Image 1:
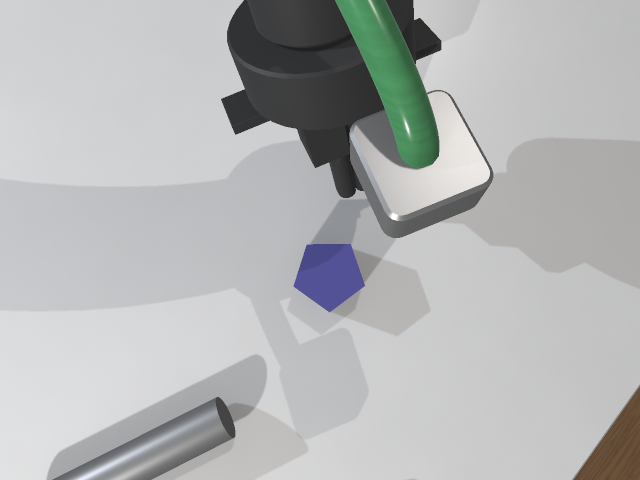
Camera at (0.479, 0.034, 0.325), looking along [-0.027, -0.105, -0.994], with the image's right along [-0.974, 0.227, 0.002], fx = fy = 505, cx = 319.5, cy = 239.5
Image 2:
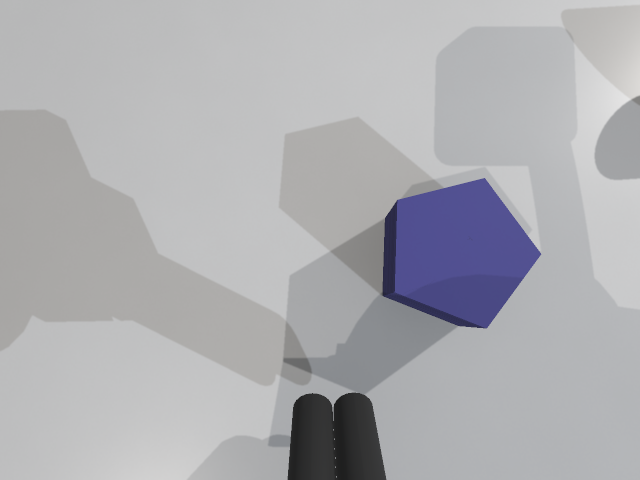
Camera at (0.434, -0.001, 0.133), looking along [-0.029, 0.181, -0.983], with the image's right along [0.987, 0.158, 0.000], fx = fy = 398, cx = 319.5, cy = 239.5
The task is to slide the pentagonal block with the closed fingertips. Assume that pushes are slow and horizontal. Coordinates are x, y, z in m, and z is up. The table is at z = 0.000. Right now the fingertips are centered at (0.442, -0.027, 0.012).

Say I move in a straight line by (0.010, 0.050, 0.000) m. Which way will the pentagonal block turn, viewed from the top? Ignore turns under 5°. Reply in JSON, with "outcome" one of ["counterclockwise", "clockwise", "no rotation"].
{"outcome": "clockwise"}

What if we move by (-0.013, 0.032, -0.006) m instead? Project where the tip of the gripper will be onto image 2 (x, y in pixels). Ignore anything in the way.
(307, 295)

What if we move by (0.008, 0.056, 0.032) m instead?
(408, 198)
